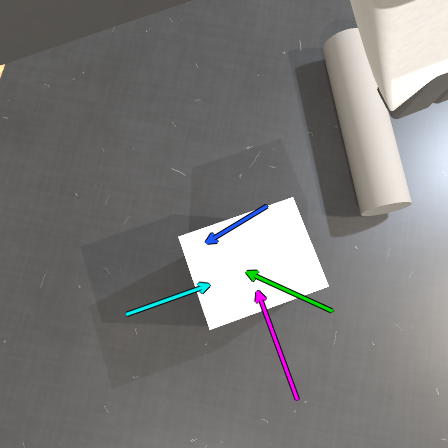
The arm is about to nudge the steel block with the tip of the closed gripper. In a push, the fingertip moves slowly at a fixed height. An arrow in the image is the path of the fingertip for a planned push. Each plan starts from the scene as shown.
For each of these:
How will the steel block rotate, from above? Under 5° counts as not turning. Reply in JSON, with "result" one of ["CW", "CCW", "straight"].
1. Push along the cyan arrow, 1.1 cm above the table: {"result": "straight"}
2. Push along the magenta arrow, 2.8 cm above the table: {"result": "straight"}
